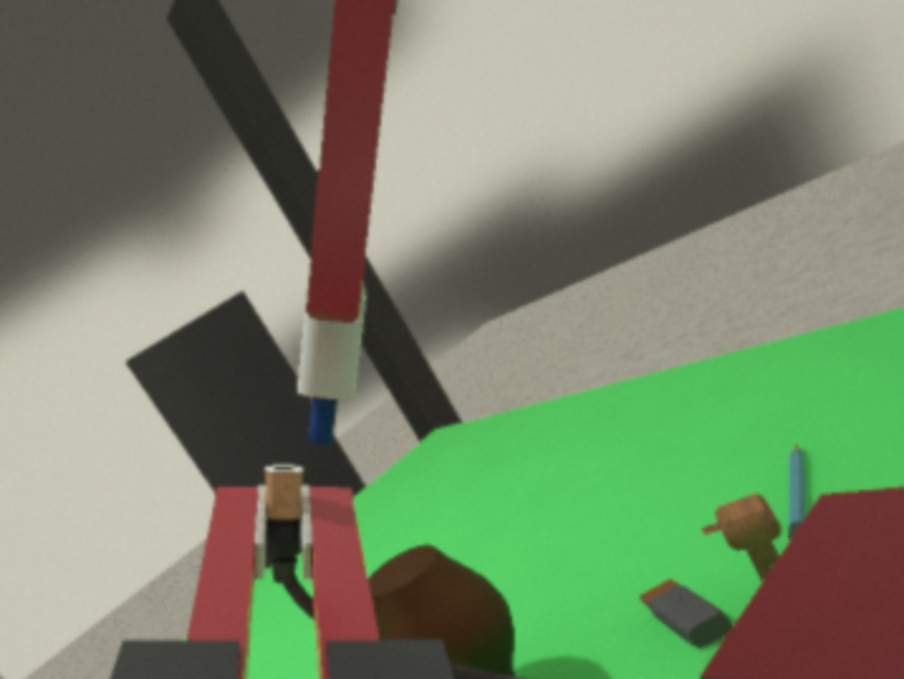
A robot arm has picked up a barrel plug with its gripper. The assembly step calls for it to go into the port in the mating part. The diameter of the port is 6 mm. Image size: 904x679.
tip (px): (320, 444)
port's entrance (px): (284, 469)
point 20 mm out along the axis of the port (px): (284, 389)
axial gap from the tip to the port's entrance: 9.5 mm
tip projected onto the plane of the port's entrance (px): (319, 486)
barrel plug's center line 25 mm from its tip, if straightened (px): (322, 328)
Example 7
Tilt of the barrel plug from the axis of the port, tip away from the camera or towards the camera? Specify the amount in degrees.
Unclear from this view: somewhere between 13° towards and 15° away. A closer look or another angle would help.
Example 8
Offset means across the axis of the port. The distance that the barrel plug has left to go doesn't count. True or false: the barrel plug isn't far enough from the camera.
True
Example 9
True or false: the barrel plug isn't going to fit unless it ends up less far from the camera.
False
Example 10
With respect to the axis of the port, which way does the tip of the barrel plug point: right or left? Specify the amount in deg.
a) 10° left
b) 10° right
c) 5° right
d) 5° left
d
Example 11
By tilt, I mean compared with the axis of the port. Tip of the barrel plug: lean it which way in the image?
Right
